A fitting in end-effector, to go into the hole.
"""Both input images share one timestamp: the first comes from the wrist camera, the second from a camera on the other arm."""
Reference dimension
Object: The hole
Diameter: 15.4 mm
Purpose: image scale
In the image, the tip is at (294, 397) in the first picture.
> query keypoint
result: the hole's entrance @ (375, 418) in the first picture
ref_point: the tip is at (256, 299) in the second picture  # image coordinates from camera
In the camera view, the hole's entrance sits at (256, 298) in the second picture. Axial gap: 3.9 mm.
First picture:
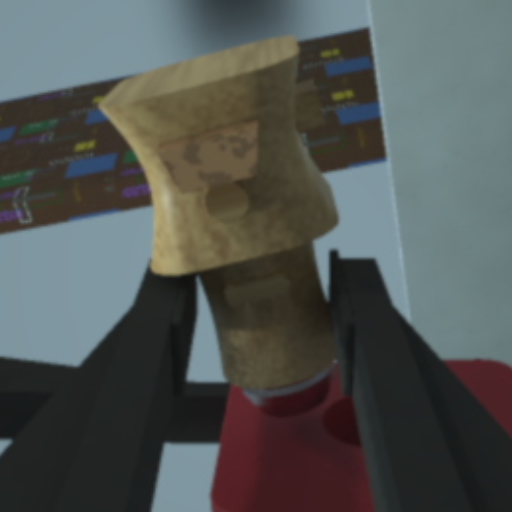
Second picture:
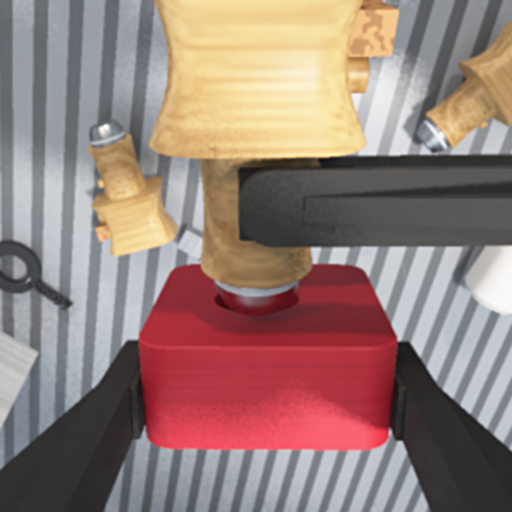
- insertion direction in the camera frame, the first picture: [0.06, 0.93, 0.36]
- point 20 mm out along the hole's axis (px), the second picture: (256, 186)
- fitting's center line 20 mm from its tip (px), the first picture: (258, 270)
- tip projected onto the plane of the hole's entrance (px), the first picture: (295, 421)
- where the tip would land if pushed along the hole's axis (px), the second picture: (256, 321)
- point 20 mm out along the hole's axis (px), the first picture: (373, 290)
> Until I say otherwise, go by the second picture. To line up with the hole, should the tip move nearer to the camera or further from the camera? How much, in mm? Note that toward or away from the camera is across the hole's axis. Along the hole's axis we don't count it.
further, 12 mm
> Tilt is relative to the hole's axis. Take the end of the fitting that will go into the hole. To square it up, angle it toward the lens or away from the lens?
Toward the lens
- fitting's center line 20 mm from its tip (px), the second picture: (256, 178)
